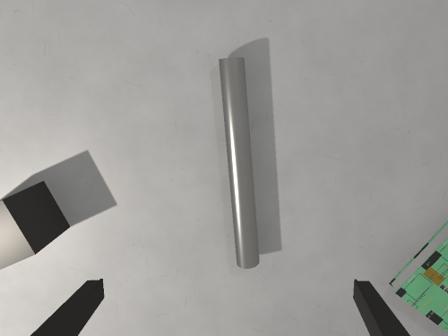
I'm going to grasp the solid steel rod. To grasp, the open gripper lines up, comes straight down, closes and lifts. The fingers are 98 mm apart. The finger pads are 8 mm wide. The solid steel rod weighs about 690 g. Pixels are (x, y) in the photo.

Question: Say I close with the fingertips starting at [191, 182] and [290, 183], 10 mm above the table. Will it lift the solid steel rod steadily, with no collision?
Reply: Yes.
